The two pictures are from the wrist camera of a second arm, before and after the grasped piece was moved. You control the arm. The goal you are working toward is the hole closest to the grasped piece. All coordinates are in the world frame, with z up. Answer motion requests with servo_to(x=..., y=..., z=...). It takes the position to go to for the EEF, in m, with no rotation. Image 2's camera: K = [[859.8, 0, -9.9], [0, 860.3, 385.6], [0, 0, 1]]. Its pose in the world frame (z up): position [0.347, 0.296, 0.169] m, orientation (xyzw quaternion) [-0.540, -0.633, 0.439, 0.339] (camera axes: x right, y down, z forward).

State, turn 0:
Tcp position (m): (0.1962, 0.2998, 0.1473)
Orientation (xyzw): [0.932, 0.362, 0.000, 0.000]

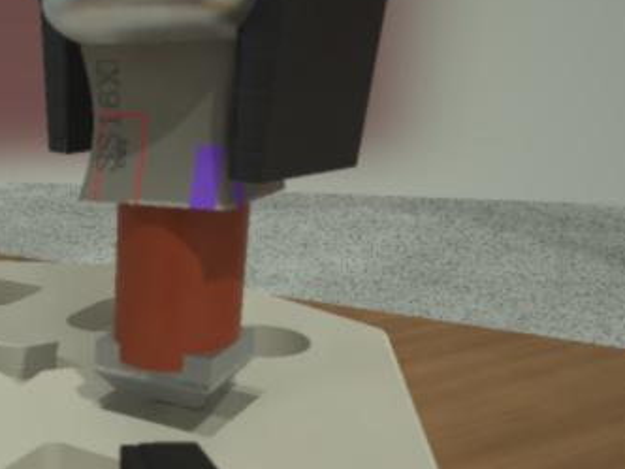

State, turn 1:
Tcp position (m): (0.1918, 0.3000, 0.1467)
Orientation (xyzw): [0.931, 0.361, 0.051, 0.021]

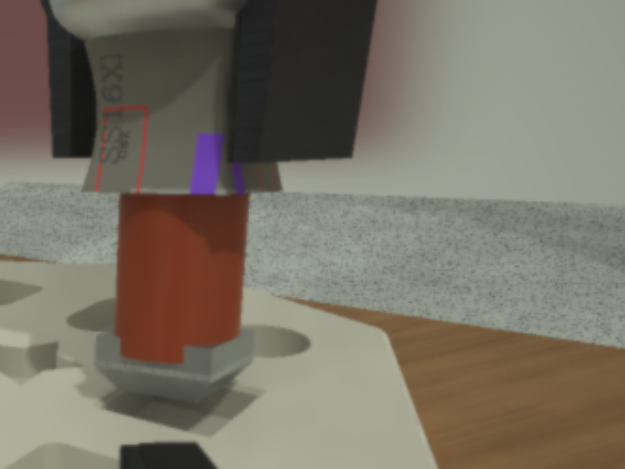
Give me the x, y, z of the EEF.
(0.1918, 0.3000, 0.1467)
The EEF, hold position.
servo_to(x=0.1918, y=0.3000, z=0.1467)
